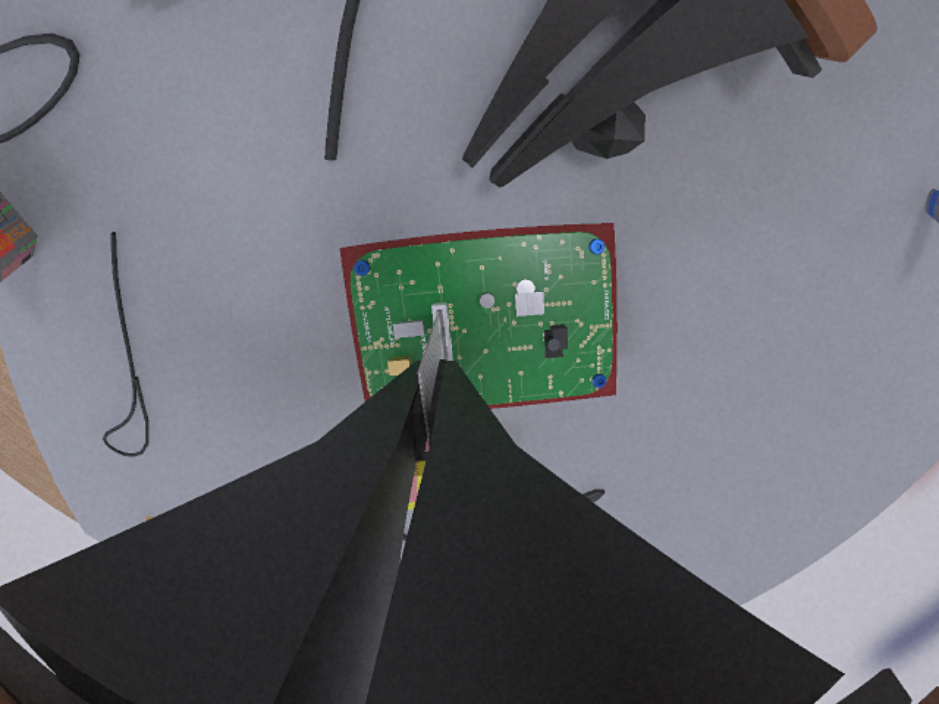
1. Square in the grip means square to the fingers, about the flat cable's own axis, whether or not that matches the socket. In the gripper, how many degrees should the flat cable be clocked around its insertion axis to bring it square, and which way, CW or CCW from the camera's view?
5.6° CW
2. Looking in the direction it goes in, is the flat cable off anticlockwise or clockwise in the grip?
anticlockwise
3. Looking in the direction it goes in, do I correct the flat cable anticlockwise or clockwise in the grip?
clockwise
